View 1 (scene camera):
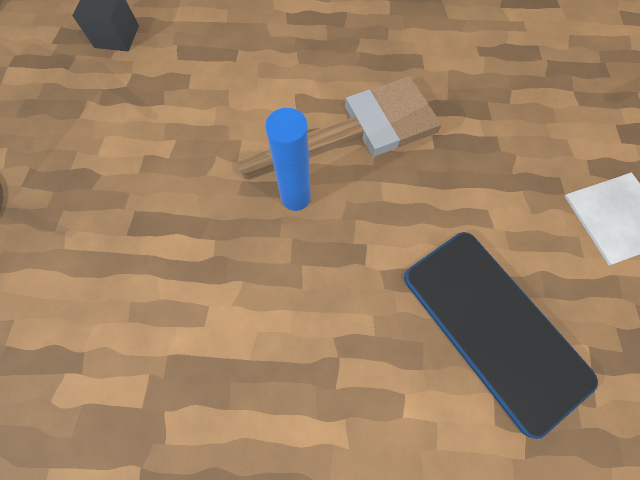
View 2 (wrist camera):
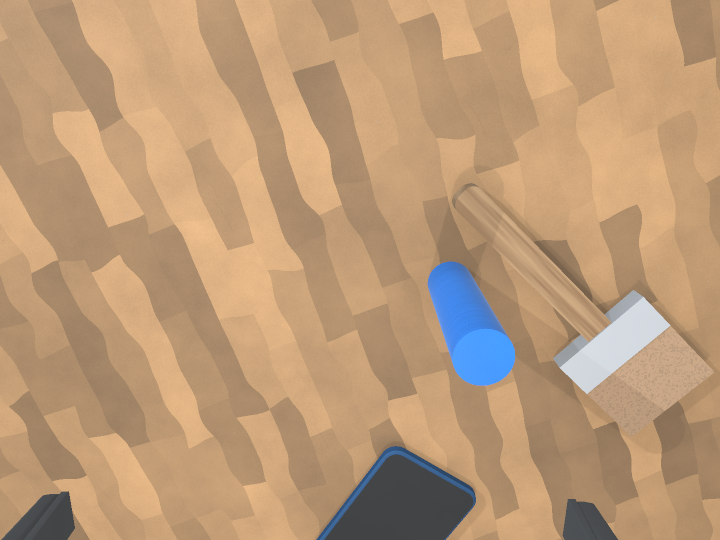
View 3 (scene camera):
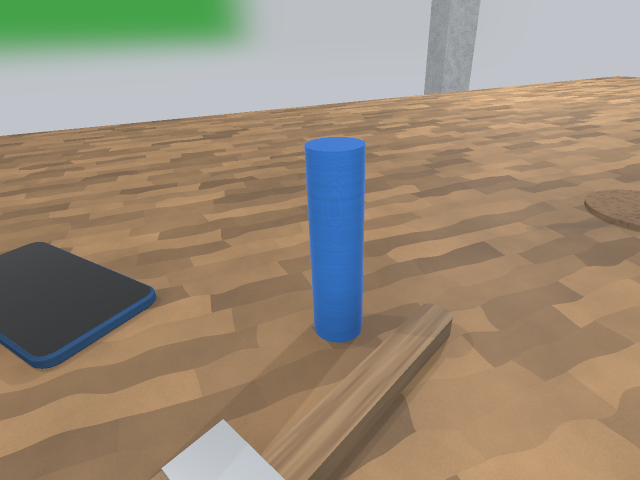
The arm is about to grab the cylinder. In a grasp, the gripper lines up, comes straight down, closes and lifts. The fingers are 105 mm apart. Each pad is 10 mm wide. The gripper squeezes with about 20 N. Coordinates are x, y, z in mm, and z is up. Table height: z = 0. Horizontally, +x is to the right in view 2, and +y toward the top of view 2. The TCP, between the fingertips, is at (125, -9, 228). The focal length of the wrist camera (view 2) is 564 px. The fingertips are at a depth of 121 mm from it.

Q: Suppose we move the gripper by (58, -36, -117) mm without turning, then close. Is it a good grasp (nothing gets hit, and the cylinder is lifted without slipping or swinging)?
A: No

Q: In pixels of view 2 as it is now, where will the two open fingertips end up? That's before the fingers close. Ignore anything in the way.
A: (355, 388) and (599, 392)
